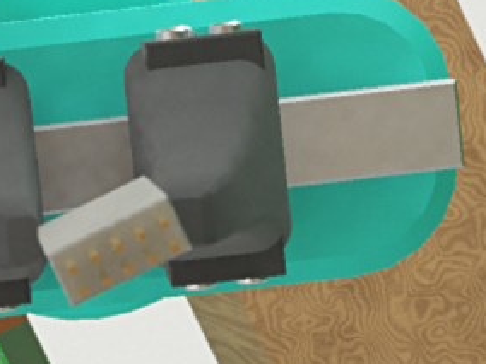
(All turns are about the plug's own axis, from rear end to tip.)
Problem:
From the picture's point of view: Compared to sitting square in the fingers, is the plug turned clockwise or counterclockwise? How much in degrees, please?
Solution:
Counterclockwise, 19 degrees
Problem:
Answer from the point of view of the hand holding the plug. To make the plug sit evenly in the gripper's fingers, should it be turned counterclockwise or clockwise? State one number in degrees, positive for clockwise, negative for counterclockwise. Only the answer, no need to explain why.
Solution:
-19
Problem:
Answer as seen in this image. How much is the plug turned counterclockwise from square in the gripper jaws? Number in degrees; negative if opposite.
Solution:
+19
